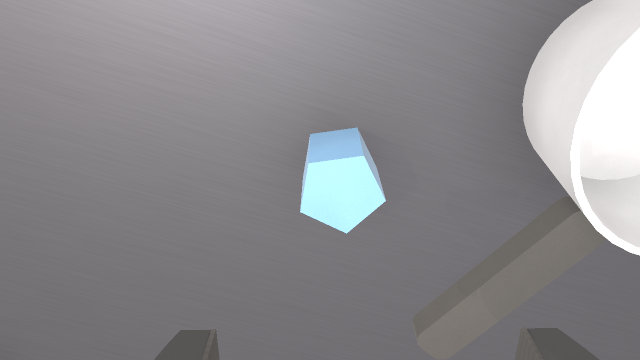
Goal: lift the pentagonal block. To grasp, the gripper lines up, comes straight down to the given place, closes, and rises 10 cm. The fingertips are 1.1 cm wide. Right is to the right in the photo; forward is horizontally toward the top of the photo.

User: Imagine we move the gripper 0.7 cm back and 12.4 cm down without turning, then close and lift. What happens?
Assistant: The fingers miss it, and close on air.

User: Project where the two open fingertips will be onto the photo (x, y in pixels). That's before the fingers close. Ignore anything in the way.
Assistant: (270, 167) and (414, 166)

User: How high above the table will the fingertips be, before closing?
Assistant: 4.6 cm

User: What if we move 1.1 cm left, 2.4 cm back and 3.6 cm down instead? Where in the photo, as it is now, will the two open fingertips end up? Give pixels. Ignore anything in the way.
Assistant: (210, 324) and (423, 323)

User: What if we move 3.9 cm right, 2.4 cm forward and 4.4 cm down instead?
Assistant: (379, 170) and (612, 169)

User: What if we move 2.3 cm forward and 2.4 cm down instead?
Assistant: (229, 204) and (496, 203)

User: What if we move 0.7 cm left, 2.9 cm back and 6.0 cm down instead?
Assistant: (238, 290) and (423, 289)
